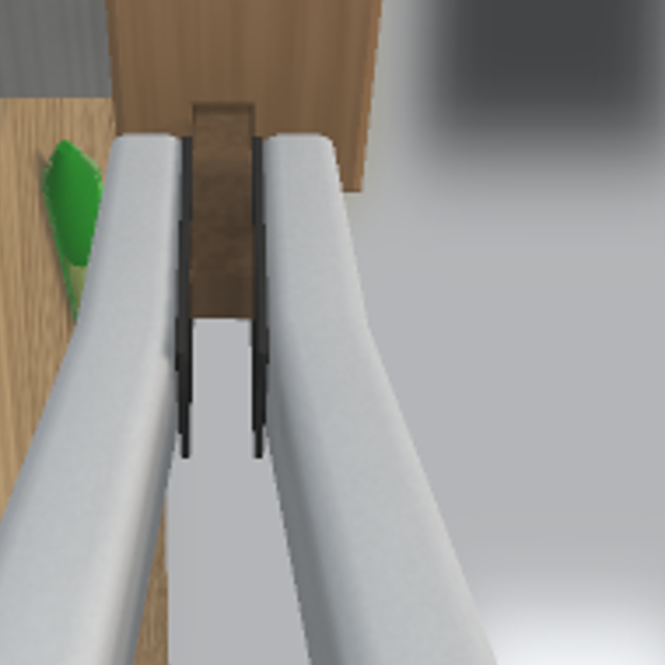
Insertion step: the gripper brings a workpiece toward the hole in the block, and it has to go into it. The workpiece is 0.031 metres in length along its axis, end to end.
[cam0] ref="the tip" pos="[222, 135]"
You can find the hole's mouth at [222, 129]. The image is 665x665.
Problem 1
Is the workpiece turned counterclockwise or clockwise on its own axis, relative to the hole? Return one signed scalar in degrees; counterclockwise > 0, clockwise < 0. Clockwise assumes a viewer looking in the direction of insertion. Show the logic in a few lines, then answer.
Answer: Across its tip, its midline runs from [195, 135] to [249, 135]
Matched to the hole, that would run from [195, 135] to [249, 135]
So it's rolled about 0°
Answer: 0
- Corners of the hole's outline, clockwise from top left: [192, 106], [252, 106], [251, 152], [193, 152]
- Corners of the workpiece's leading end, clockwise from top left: [195, 114], [249, 114], [248, 156], [196, 156]
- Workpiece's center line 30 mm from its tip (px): [221, 292]
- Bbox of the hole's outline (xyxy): [192, 106, 252, 152]
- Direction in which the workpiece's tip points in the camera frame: [0.01, -0.63, 0.78]
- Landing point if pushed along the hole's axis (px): [222, 130]
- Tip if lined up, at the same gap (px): [222, 135]
